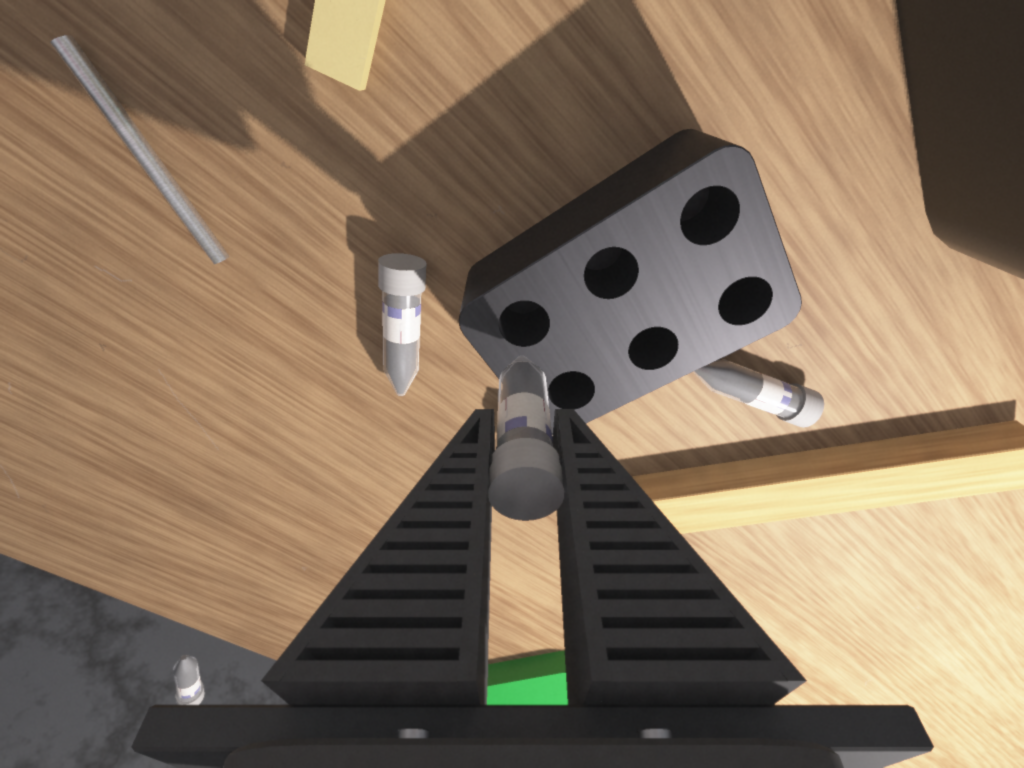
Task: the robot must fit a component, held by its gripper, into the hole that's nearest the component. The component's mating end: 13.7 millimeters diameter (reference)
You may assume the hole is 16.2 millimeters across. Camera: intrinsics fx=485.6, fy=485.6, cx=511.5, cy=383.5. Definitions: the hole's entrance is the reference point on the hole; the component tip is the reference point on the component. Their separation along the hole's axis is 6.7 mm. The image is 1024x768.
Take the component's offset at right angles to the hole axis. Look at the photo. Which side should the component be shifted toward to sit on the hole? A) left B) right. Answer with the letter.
B
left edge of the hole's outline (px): (498, 325)

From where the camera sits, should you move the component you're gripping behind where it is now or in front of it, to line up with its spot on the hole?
In front

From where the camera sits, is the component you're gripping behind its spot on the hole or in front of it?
Behind
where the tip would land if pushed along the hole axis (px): (521, 349)
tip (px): (521, 360)
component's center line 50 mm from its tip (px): (525, 473)
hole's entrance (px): (524, 324)
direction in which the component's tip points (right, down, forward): [0.00, -0.55, 0.83]

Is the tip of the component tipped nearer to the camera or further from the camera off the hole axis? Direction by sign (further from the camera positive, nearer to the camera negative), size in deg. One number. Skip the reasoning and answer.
0
